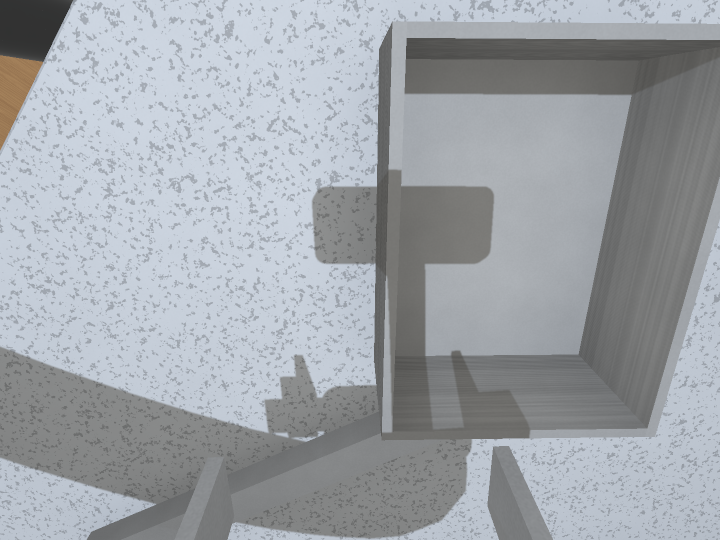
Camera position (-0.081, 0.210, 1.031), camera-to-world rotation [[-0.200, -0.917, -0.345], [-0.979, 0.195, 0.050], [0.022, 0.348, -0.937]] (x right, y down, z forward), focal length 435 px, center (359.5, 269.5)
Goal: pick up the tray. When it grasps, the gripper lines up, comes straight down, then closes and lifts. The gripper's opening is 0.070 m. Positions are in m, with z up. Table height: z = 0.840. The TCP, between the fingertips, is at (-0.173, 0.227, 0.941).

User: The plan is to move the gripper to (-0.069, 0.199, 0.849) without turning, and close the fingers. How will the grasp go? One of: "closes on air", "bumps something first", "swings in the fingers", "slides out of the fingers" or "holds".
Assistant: bumps something first

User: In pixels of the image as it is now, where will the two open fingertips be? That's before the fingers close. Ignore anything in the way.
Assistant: (281, 73) and (463, 68)

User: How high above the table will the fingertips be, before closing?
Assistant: 0.009 m
